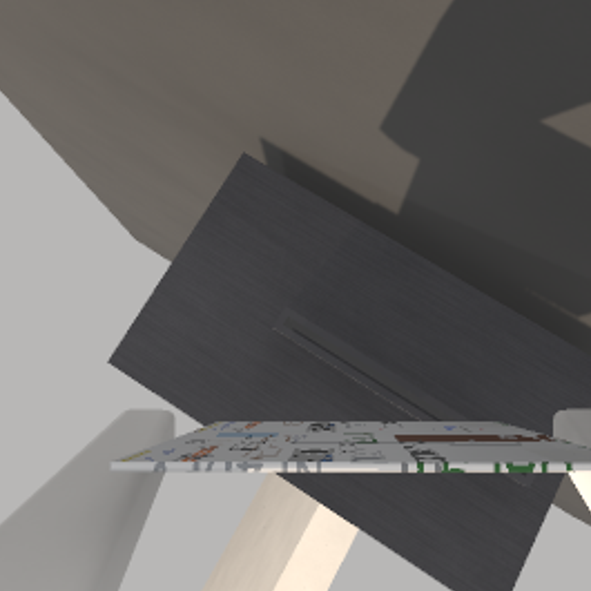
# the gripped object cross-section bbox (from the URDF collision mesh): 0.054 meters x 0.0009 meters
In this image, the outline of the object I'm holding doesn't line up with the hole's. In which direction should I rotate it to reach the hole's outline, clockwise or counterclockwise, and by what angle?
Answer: Clockwise, 30.7°.
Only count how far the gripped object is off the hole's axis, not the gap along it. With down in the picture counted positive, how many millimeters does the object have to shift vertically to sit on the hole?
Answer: -5.5 mm
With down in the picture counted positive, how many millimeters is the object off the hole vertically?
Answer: 5.5 mm
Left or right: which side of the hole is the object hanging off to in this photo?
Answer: left
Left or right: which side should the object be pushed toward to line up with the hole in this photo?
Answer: right
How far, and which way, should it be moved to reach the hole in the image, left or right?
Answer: 9.1 mm right
